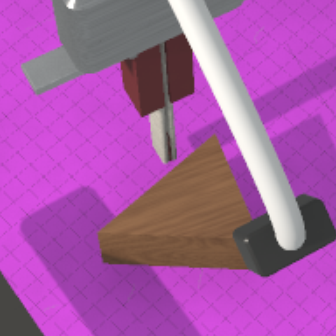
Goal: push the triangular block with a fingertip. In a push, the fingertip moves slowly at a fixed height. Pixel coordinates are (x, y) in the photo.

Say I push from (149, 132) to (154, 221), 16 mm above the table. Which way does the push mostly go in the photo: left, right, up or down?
down

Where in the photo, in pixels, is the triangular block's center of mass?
(192, 217)

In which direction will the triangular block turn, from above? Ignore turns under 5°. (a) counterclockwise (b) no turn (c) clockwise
a
